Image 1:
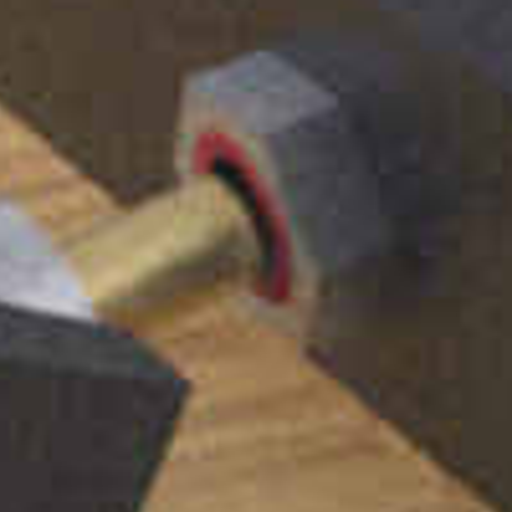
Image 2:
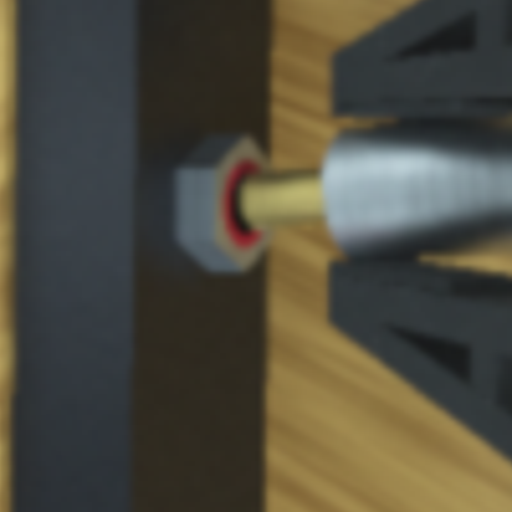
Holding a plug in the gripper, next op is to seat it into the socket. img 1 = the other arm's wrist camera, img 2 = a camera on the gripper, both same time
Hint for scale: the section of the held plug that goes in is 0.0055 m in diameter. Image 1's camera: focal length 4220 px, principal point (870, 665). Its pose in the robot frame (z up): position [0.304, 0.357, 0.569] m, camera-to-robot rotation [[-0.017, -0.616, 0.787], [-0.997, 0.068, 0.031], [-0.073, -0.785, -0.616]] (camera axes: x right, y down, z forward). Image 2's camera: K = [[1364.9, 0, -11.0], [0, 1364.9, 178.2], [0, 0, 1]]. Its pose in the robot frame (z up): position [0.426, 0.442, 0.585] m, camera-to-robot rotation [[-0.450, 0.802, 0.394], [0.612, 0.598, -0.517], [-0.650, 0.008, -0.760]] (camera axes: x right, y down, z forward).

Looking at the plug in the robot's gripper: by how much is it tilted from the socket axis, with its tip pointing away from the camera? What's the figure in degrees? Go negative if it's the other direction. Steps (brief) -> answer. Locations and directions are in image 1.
If it were straight, the plug would be seen about 70° from end-on
It's seen about 65° from end-on
Its rear end leans 70 - 65 = 5° towards the camera, so its tip points away from the camera
Answer: +5
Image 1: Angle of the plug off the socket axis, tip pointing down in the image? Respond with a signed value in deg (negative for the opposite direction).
-3
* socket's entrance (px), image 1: (244, 217)
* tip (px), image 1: (240, 224)
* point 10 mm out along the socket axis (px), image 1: (50, 299)
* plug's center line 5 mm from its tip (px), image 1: (150, 268)
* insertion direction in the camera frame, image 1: [0.80, -0.41, 0.43]
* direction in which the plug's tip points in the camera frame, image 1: [0.74, -0.45, 0.49]
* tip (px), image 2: (249, 201)
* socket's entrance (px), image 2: (245, 203)
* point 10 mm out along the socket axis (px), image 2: (341, 207)
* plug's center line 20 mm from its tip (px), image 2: (450, 187)
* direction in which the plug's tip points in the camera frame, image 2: [-0.76, 0.07, 0.65]
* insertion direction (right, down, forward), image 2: [-0.76, -0.02, 0.65]
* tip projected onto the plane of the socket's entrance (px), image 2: (246, 201)
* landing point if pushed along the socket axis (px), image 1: (247, 221)
